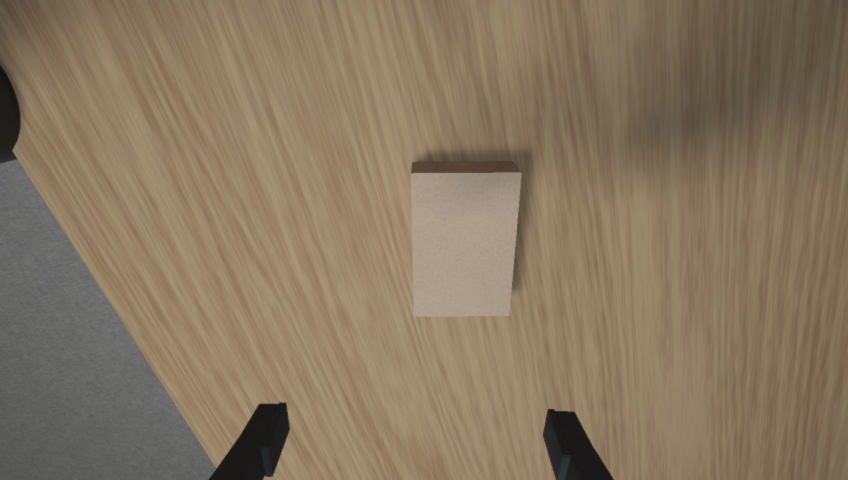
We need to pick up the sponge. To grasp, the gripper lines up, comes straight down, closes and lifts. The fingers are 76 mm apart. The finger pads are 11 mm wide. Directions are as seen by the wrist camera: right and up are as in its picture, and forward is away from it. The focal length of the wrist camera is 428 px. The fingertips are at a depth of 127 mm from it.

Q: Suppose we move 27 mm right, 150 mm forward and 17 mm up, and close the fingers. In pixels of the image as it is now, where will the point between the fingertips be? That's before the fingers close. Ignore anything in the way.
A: (462, 294)

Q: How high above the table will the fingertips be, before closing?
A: 18 mm

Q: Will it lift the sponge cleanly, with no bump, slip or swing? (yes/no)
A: yes
